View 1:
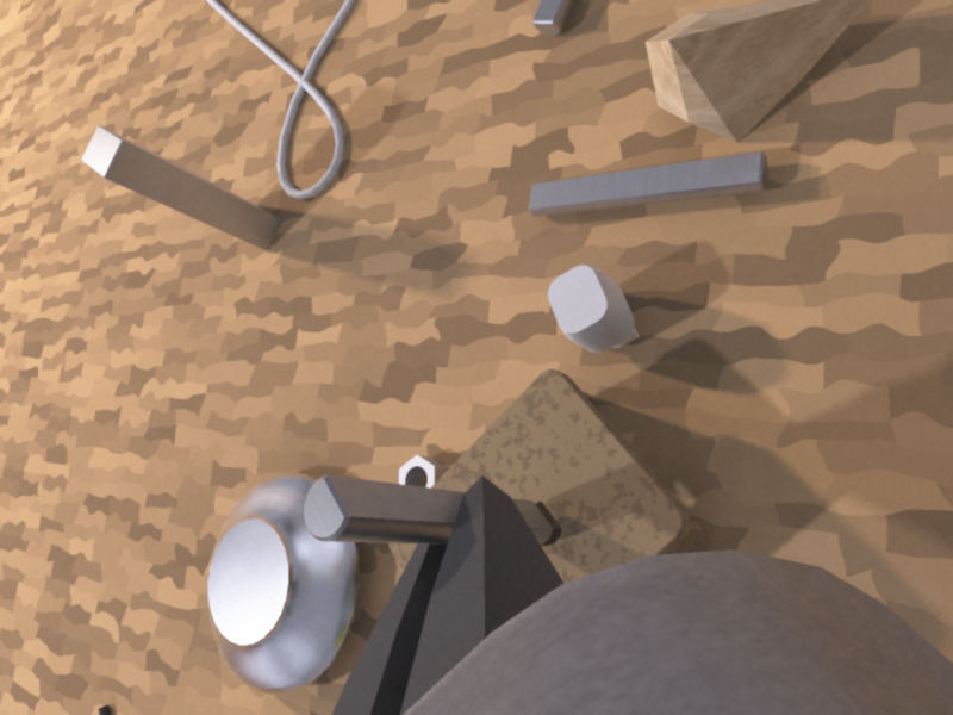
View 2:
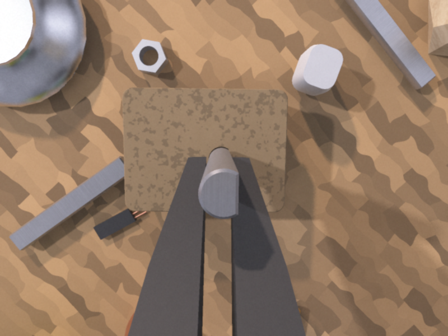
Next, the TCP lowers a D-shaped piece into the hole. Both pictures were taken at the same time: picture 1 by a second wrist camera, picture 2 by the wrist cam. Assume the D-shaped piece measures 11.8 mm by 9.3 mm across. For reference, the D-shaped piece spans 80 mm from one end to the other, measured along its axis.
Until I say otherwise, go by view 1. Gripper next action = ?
It's lined up and straight, so guide it straight in.
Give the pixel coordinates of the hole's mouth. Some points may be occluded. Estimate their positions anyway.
(543, 523)
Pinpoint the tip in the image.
(535, 523)
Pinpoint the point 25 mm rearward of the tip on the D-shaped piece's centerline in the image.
(486, 519)
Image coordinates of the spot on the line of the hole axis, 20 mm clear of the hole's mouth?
(506, 520)
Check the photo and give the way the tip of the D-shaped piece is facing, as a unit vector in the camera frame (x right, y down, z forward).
[0.54, 0.23, 0.81]
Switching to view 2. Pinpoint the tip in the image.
(221, 160)
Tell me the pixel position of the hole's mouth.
(221, 159)
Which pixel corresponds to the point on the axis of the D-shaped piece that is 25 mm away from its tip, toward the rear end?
(221, 166)
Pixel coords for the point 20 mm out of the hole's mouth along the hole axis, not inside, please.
(221, 163)
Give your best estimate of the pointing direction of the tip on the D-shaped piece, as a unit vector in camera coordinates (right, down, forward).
[-0.02, -0.12, 0.99]
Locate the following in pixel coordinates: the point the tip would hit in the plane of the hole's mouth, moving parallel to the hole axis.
(221, 159)
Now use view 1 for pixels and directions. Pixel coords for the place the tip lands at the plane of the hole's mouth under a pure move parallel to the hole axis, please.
(543, 523)
